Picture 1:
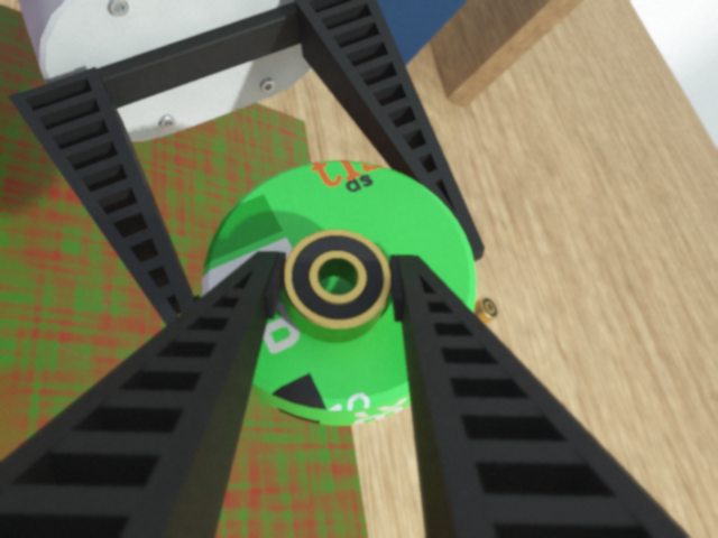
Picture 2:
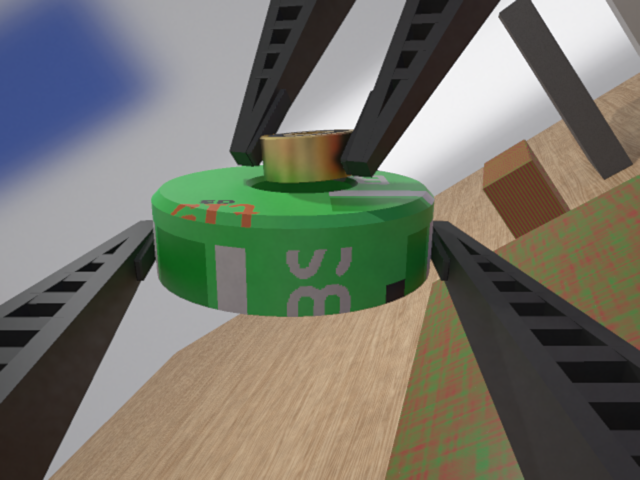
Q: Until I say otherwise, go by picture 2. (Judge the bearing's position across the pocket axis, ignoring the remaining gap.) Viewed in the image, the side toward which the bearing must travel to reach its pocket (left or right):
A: Left
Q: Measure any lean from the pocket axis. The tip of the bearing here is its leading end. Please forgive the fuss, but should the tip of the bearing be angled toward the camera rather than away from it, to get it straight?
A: No
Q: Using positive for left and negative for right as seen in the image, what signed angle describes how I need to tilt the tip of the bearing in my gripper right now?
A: 5°
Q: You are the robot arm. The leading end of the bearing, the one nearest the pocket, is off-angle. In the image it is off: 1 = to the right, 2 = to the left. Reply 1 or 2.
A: 1
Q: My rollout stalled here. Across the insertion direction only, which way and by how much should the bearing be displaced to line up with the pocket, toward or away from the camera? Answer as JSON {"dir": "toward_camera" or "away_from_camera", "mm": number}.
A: {"dir": "toward_camera", "mm": 3}
